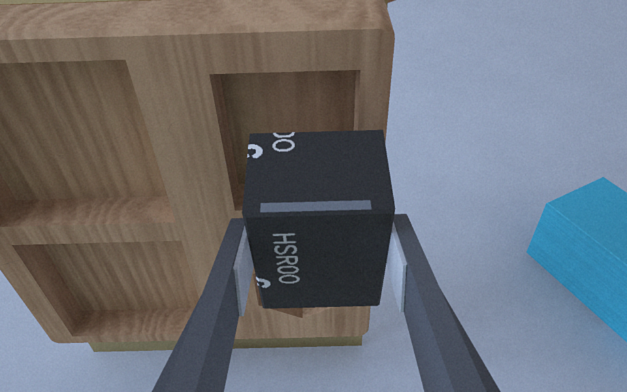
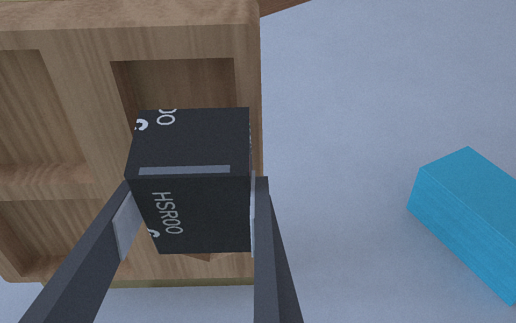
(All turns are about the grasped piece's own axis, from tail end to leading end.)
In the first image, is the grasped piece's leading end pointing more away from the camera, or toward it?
Away
